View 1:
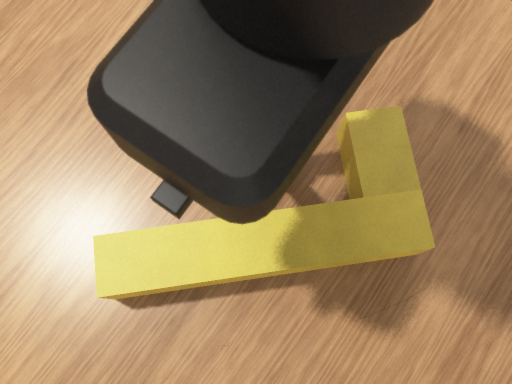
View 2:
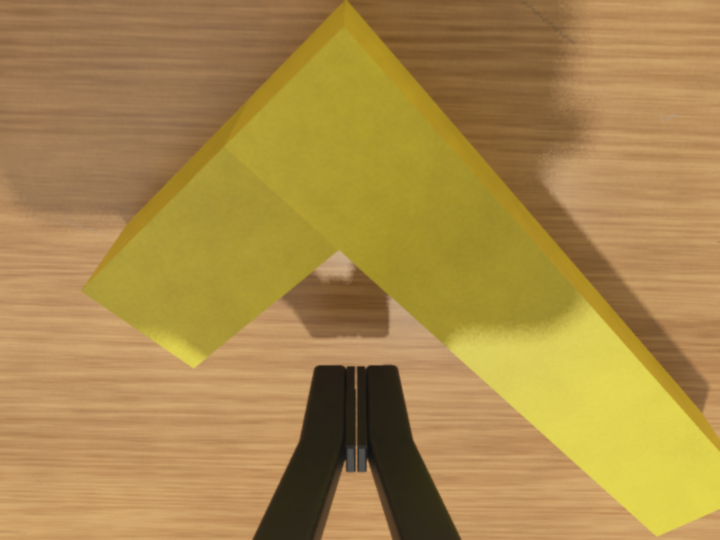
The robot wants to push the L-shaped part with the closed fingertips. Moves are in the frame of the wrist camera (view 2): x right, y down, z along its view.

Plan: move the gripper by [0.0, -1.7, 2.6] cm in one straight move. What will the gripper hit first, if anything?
The table
